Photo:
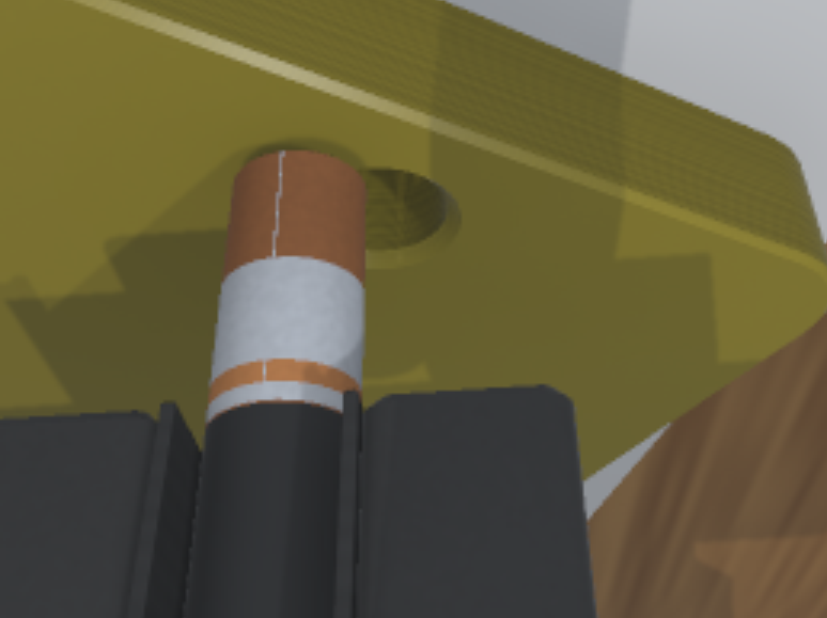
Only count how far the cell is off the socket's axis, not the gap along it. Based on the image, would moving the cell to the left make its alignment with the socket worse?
Yes

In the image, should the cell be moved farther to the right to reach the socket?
Yes

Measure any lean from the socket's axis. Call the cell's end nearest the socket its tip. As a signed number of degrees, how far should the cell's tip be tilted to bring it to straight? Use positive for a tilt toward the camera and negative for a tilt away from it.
-2°

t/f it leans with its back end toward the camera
false

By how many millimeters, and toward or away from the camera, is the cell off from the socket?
6.6 mm toward the camera.

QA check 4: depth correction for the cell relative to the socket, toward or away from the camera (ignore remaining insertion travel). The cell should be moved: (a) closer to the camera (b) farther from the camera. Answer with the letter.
b

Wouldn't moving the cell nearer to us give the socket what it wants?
No
